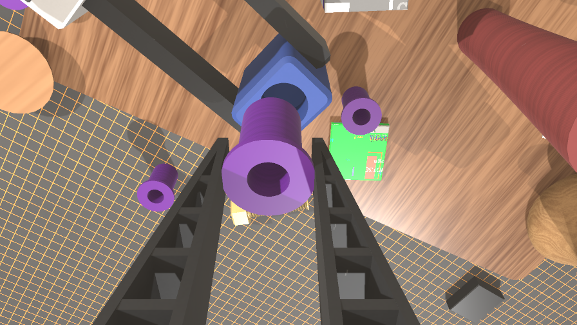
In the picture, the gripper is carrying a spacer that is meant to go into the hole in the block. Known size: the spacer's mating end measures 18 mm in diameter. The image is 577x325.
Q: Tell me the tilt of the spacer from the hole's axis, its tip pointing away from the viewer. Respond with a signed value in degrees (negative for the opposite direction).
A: -6
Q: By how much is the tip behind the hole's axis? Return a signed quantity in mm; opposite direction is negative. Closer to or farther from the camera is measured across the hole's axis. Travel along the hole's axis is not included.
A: -7.0
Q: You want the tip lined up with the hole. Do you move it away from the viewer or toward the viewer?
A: Away
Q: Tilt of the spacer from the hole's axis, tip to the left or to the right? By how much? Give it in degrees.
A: 1 degree left
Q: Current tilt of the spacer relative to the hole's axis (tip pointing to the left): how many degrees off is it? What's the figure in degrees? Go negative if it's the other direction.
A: 1
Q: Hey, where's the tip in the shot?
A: (271, 123)
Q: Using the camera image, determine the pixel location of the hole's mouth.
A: (283, 106)
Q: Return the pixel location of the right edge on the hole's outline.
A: (308, 107)
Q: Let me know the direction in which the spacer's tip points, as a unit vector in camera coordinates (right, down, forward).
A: [0.00, -0.57, 0.82]
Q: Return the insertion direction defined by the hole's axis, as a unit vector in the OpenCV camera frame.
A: [0.01, -0.48, 0.88]
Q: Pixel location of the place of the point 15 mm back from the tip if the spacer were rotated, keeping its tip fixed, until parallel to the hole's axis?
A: (269, 145)
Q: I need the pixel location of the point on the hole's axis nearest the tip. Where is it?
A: (282, 145)
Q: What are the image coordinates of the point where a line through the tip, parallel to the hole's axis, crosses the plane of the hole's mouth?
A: (275, 87)
